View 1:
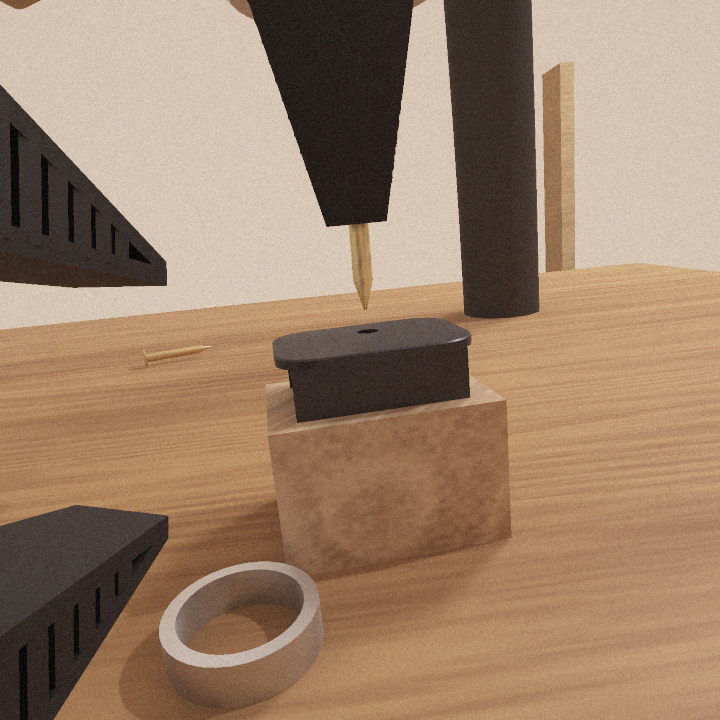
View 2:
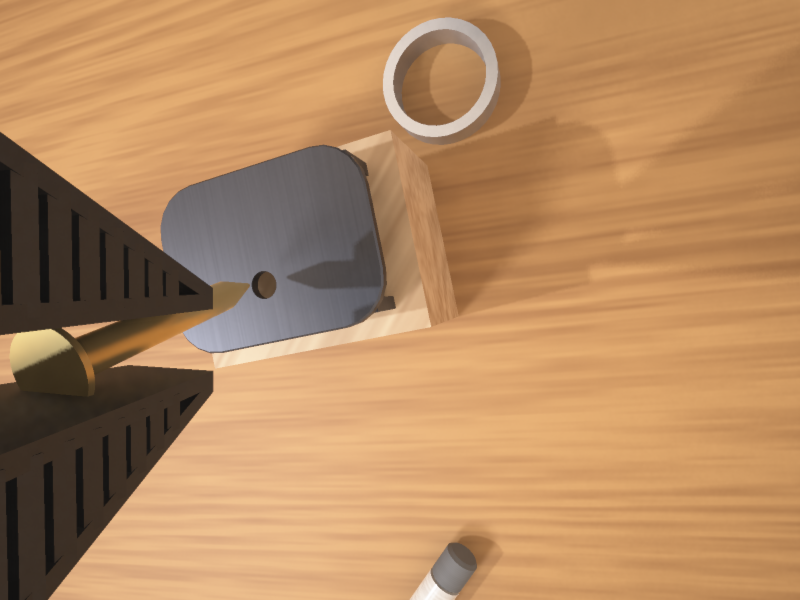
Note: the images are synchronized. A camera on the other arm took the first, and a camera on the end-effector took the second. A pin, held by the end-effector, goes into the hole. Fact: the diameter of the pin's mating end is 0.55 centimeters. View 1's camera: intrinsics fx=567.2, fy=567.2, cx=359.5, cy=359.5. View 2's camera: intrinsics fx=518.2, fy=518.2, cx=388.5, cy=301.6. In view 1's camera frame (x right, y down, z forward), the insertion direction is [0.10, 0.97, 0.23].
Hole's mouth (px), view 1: [367, 331]
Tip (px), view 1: [365, 309]
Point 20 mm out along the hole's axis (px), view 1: [360, 259]
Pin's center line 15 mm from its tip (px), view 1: [361, 256]
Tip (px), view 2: [248, 285]
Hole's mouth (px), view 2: [263, 285]
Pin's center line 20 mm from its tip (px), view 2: [184, 313]
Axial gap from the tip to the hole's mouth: 6.1 mm
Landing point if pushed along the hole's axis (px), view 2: [264, 285]
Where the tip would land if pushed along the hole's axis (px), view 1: [367, 331]

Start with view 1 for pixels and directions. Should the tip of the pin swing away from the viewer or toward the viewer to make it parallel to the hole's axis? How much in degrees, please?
13° away

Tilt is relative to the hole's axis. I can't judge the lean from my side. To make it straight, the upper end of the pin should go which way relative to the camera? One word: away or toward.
toward

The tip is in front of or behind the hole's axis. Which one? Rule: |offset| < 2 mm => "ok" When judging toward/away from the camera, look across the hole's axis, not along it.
ok

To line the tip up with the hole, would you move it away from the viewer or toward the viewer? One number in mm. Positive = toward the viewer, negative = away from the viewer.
0.0

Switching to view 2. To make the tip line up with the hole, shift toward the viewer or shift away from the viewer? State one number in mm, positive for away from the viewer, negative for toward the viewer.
0.0

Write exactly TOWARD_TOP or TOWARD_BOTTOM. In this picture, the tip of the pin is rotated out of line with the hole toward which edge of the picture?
TOWARD_TOP
